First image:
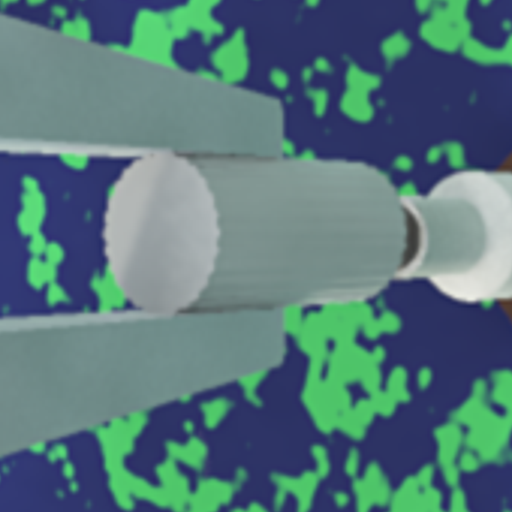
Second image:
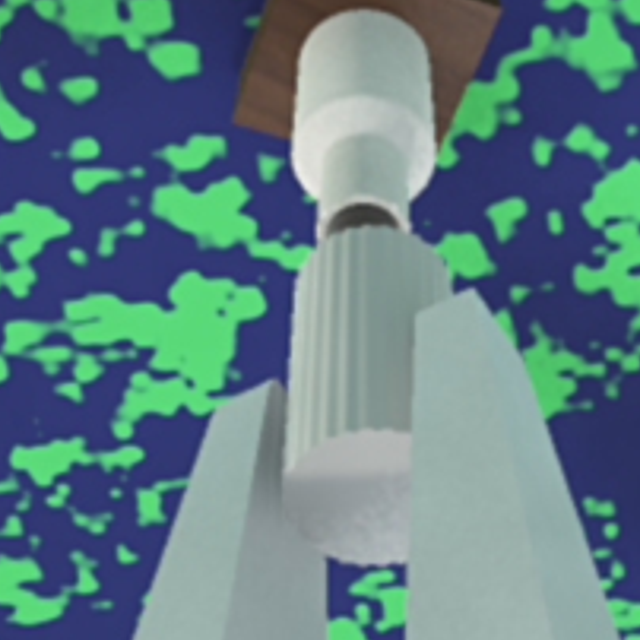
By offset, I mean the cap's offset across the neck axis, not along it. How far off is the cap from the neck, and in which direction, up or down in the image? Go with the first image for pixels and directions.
1 mm up
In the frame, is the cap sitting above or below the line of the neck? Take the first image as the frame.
Above
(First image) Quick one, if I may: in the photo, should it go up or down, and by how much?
Down, 1 mm
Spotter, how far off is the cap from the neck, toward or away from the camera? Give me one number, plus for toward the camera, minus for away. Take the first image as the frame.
+1 mm
